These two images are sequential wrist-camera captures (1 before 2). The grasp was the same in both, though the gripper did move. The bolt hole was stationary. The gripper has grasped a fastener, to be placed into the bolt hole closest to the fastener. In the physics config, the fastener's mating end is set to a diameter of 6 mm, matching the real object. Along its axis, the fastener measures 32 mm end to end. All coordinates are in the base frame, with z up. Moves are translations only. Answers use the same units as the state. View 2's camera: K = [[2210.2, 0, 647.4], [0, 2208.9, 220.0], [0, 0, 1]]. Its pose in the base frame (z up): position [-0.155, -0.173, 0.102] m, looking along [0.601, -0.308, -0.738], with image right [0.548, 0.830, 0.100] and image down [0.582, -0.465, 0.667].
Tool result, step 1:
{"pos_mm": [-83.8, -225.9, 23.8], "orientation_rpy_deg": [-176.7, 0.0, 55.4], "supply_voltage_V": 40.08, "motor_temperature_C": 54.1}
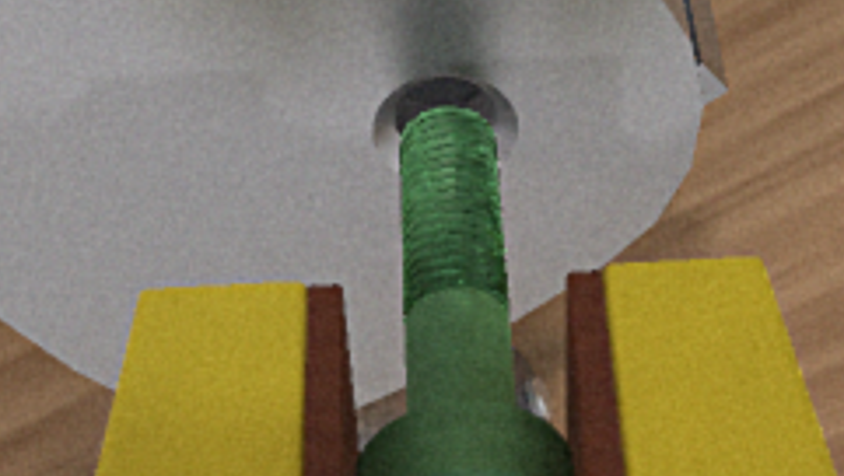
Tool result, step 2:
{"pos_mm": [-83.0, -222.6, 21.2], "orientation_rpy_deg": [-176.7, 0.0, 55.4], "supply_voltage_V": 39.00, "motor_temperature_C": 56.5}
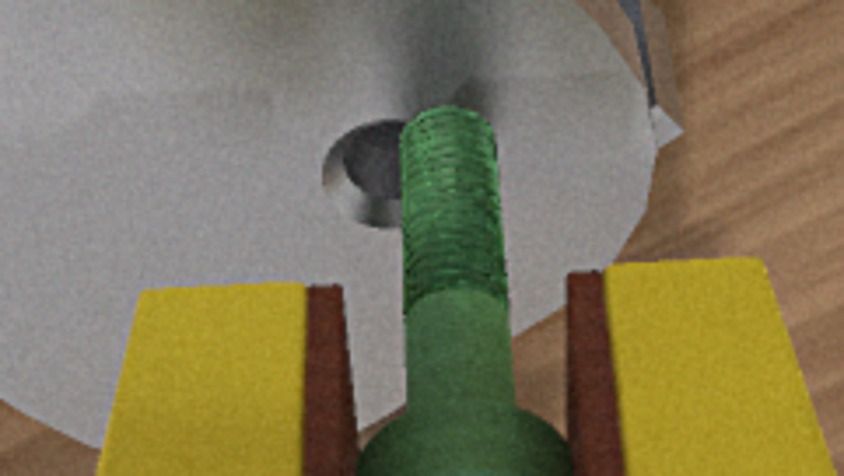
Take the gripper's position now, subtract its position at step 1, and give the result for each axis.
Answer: [0.8, 3.3, -2.6]
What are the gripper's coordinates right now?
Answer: [-83.0, -222.6, 21.2]
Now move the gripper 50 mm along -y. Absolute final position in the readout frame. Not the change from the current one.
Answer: [-83.0, -272.6, 21.2]
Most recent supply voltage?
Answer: 39.00 V
